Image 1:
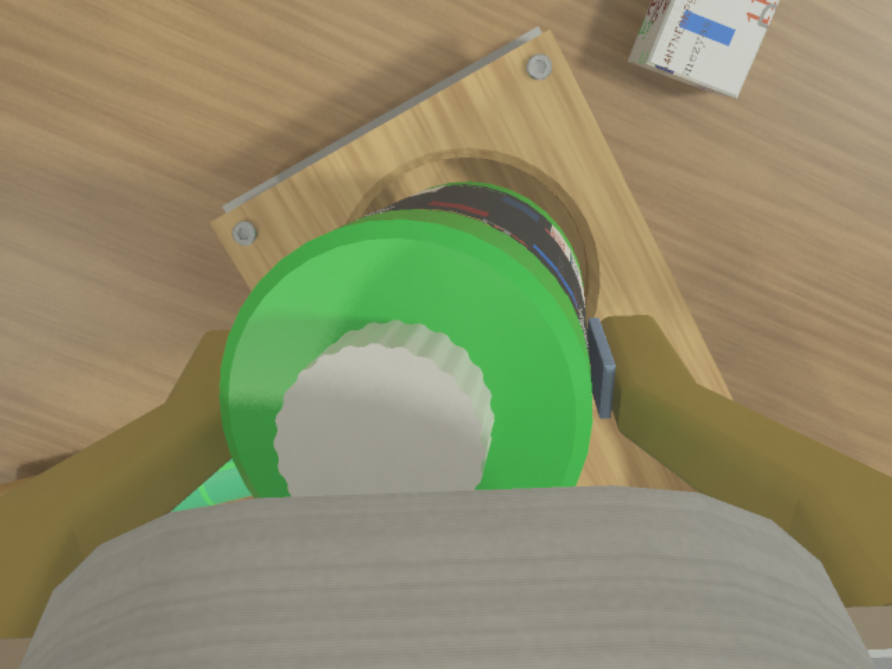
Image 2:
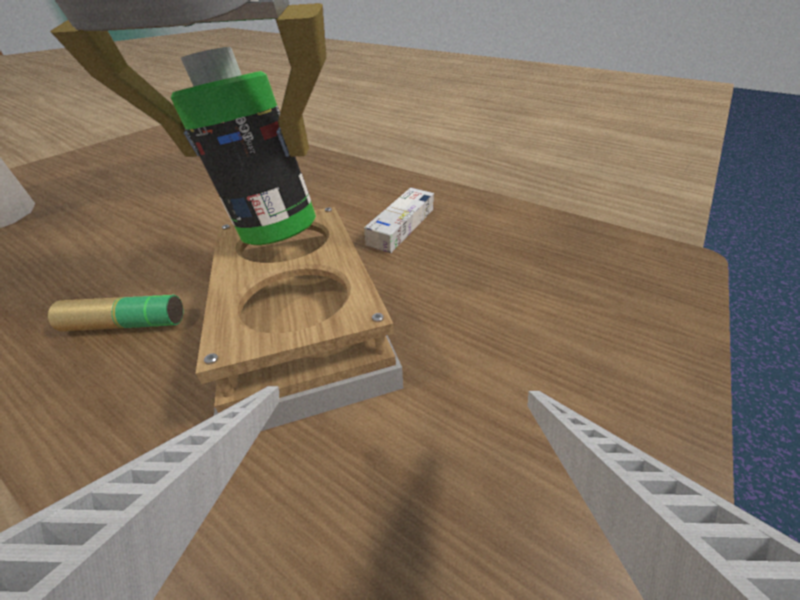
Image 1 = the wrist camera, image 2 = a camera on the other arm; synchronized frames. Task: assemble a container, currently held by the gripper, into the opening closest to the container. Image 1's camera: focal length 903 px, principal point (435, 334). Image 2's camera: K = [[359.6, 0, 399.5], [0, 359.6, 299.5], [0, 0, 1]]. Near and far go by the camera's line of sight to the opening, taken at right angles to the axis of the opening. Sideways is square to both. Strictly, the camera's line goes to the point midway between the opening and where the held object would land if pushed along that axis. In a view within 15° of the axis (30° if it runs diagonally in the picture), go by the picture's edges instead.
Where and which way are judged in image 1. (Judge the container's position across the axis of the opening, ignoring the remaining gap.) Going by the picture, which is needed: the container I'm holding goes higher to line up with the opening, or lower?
higher
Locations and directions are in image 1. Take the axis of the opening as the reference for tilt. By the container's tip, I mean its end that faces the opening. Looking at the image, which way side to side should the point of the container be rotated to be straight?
Left
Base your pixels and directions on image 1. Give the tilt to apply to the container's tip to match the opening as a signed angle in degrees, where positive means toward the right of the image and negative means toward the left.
-9°
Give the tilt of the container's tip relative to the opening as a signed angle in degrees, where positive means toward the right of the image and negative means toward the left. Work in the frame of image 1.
+9°
